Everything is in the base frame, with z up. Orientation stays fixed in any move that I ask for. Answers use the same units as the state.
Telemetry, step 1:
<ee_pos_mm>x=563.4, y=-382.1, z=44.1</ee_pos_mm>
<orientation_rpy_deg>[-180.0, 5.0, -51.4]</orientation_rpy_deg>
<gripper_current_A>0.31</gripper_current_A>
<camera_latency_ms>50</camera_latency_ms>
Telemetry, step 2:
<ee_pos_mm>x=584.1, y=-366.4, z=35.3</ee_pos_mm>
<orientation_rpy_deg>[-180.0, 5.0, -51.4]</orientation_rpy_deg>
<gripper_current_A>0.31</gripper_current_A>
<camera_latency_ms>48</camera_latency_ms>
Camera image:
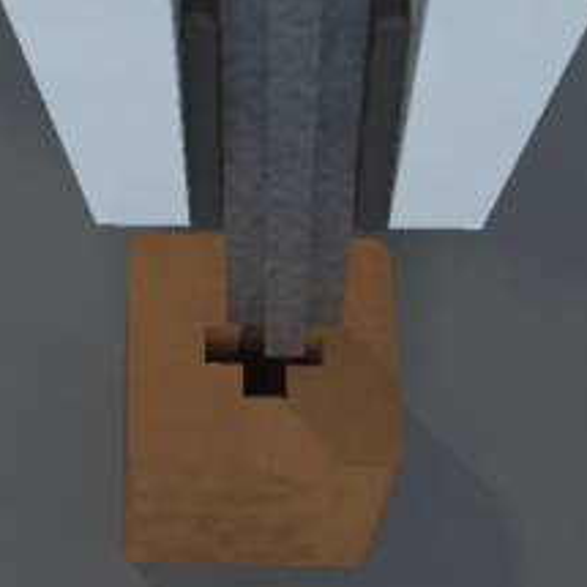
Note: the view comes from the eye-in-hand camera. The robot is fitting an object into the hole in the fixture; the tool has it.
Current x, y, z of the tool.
x=584.1, y=-366.4, z=35.3
